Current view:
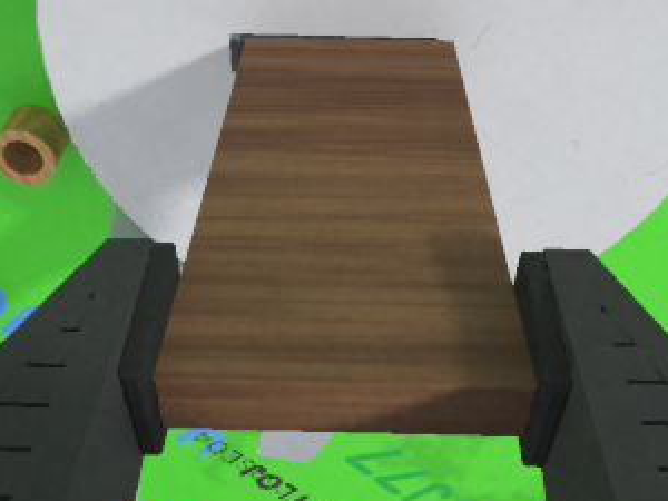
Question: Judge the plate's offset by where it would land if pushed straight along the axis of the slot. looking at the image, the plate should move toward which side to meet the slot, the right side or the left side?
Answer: the left side
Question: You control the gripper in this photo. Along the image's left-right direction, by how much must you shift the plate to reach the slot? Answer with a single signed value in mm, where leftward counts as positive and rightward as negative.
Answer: +2.4 mm
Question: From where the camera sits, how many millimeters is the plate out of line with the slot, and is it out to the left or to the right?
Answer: 2.4 mm, to the right
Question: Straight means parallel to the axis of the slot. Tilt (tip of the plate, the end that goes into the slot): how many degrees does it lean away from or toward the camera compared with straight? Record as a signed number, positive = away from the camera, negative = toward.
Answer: 4°
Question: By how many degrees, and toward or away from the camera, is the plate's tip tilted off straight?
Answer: 4 degrees, away from the camera.
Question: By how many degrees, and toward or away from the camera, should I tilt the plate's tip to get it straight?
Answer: 4 degrees, toward the camera.
